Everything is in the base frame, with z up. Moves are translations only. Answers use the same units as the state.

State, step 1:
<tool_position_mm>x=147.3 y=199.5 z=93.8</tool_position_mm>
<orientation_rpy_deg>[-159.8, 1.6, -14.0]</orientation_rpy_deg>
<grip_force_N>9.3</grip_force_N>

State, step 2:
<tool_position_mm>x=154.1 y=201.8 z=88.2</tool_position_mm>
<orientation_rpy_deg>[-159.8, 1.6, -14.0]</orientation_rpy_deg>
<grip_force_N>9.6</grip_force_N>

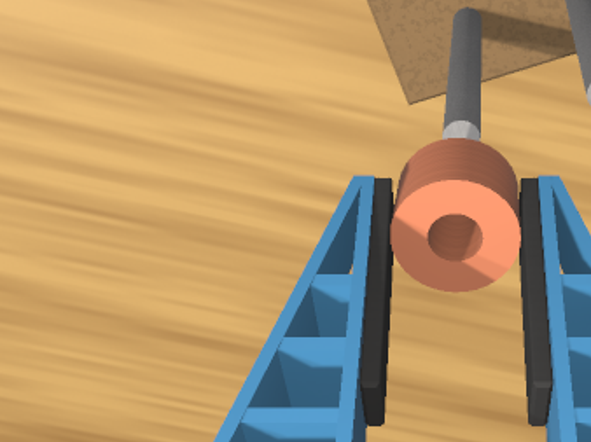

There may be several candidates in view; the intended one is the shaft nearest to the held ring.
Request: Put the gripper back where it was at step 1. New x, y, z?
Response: x=147.3 y=199.5 z=93.8

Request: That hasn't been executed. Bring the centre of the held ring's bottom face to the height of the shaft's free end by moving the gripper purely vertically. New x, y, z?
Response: x=154.1 y=201.8 z=68.8
